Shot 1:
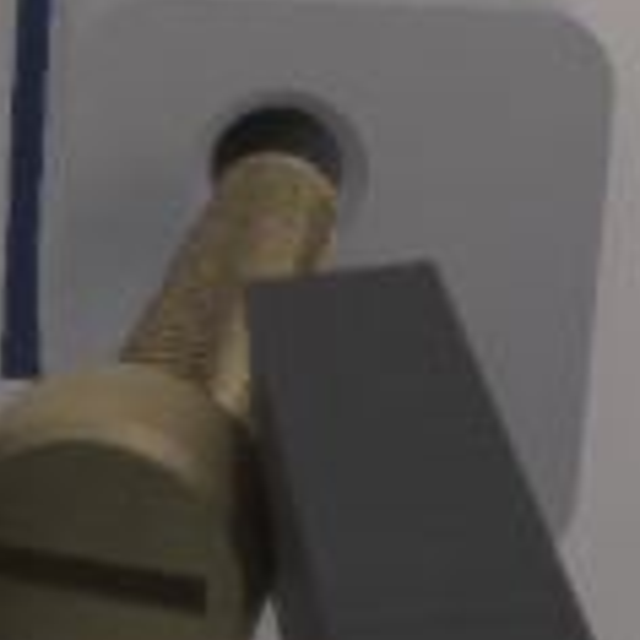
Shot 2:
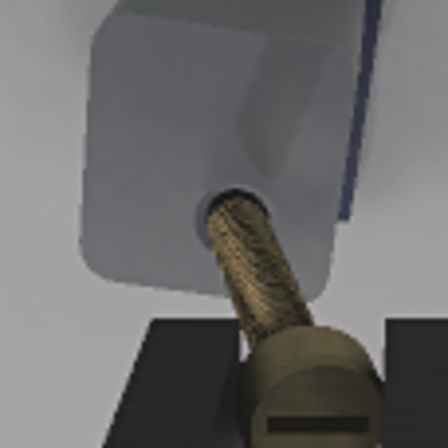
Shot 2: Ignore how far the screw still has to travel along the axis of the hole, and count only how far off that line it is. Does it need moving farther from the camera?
Yes.

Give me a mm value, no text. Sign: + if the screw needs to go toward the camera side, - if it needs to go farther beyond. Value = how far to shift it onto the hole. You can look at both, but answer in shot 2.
-1.2

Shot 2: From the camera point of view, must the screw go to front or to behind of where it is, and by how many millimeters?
To behind, 1.2 mm

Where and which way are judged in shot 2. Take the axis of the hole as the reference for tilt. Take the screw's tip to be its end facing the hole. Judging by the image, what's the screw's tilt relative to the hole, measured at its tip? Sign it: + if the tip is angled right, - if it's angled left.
-14.9°

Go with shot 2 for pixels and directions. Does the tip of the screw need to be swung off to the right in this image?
Yes.
